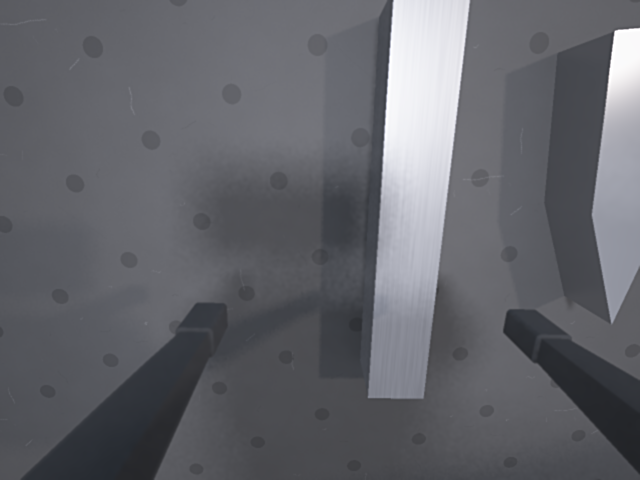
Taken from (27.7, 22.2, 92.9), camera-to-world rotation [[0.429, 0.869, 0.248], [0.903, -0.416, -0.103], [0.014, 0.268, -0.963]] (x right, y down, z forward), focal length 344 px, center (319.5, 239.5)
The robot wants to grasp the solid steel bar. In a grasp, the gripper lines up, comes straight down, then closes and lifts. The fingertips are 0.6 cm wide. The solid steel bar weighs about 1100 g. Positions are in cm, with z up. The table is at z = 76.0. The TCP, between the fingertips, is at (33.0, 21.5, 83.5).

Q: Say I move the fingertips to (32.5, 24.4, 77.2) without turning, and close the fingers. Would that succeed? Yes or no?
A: Yes

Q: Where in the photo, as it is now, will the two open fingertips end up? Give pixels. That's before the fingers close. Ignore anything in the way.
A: (310, 216) and (488, 221)

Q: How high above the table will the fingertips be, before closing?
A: 1.2 cm
